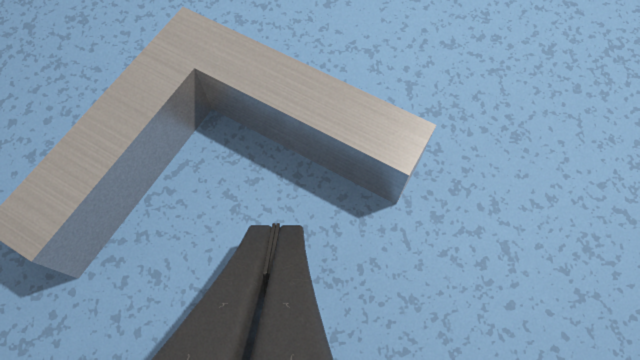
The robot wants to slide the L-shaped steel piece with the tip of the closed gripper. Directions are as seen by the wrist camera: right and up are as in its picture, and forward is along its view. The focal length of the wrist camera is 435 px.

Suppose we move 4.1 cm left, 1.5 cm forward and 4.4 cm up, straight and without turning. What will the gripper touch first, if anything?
The L-shaped steel piece

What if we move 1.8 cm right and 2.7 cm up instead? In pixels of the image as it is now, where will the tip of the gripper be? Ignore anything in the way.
[342, 136]

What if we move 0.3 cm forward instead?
[278, 234]

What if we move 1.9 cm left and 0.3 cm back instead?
[203, 237]

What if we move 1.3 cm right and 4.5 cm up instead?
[323, 68]
